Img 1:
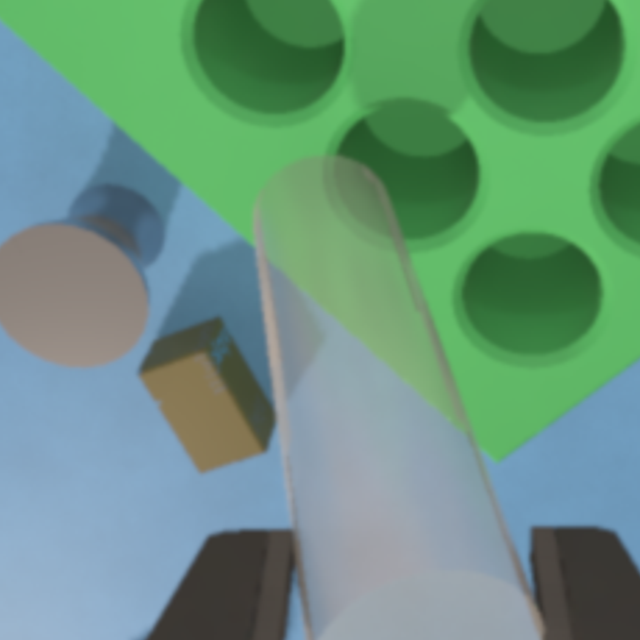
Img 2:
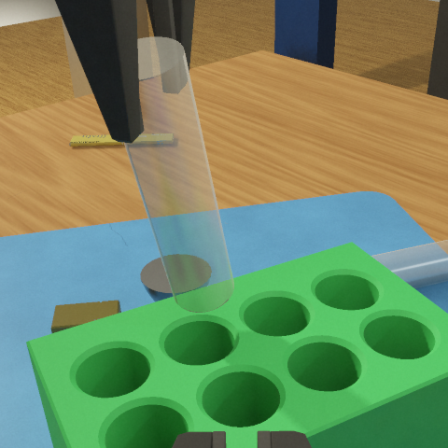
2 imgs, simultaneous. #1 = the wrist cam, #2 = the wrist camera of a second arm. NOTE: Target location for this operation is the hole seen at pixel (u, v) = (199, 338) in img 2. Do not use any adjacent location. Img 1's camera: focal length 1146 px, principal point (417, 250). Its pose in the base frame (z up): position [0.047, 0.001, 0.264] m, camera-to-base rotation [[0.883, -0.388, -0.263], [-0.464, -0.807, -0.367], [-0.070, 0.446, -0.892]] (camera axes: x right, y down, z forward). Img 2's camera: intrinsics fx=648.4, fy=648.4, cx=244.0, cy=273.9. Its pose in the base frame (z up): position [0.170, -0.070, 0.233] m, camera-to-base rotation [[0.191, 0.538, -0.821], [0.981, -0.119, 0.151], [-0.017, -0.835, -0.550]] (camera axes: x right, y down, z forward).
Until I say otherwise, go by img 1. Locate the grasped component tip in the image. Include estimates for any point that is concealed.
(321, 215)
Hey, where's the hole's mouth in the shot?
(405, 177)
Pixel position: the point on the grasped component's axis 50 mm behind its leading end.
(370, 415)
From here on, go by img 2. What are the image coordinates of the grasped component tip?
(204, 290)
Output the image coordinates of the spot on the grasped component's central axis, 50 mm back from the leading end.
(172, 172)
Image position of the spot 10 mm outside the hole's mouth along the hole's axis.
(197, 314)
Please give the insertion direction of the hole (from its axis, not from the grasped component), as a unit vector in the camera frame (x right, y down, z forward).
[0.02, 0.83, 0.55]
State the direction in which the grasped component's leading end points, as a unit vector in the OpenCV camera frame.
[0.13, 0.68, 0.72]
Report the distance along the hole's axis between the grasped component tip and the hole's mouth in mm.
11.1 mm
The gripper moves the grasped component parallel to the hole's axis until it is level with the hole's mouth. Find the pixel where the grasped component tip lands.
(205, 316)
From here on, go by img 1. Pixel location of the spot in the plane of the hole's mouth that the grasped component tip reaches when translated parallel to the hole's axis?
(332, 186)
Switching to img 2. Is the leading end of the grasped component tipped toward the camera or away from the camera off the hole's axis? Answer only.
away
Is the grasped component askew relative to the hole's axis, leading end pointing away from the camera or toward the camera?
away
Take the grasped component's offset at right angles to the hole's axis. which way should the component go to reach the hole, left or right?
left
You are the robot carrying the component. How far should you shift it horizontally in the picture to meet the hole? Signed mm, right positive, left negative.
-2.8 mm
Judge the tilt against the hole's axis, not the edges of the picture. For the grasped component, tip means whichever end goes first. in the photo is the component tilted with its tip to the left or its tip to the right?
right
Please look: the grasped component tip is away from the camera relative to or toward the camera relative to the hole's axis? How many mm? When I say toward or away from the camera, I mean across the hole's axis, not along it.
away, 11.7 mm
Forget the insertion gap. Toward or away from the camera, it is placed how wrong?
Too far away from the camera
